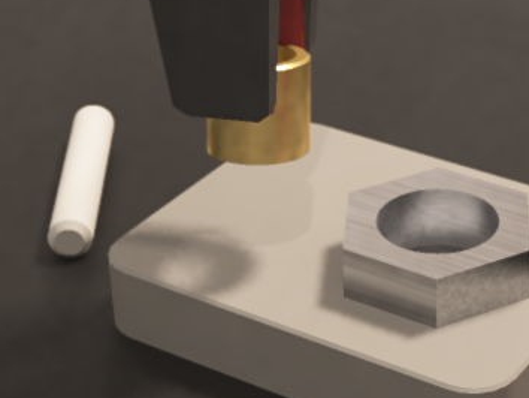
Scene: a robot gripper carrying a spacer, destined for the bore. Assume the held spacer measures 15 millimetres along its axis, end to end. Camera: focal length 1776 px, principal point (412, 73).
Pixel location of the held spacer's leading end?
(258, 149)

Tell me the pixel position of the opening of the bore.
(437, 220)

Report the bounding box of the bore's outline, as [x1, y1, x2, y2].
[376, 189, 499, 253]

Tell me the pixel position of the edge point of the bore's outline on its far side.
(434, 188)

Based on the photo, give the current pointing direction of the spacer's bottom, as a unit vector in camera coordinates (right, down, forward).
[-0.02, 0.96, 0.27]

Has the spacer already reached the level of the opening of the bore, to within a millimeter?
No

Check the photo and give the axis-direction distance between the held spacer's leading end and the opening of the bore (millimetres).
9.4 mm

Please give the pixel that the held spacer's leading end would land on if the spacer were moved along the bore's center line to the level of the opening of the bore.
(261, 203)

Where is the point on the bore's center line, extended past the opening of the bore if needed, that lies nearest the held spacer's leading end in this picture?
(437, 165)

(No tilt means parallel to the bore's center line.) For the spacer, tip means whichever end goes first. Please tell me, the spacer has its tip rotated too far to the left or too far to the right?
Too far to the left.

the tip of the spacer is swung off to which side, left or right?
left

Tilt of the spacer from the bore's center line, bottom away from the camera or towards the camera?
Towards

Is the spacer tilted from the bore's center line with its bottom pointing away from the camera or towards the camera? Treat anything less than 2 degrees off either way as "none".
Towards

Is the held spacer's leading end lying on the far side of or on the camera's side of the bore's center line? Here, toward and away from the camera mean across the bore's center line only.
Far side

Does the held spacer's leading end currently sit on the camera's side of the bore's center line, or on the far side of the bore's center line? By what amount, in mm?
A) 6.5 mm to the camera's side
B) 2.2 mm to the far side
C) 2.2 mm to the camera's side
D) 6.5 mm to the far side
D

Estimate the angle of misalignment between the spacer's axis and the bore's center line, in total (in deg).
11 degrees
